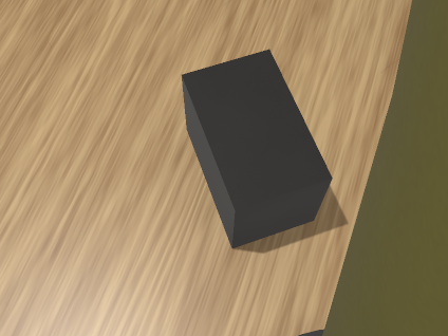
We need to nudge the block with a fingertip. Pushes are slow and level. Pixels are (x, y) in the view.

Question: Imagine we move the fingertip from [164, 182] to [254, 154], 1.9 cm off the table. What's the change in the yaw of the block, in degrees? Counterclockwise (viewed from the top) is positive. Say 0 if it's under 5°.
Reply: 0

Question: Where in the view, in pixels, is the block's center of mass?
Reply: [250, 150]

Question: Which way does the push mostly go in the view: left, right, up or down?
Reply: right
